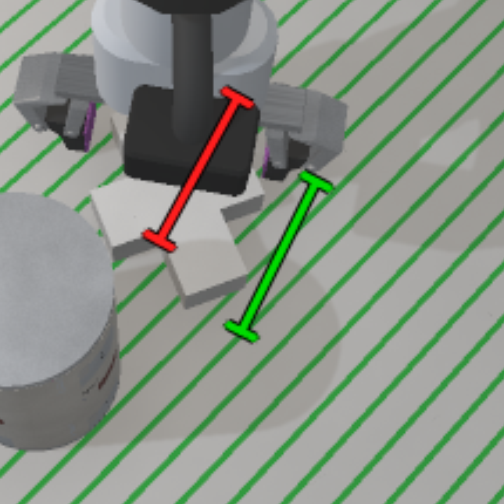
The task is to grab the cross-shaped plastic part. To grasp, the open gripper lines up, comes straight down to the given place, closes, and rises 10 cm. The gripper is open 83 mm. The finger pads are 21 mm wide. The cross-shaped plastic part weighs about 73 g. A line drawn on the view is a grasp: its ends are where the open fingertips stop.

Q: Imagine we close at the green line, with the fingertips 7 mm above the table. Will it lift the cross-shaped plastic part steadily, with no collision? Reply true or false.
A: false
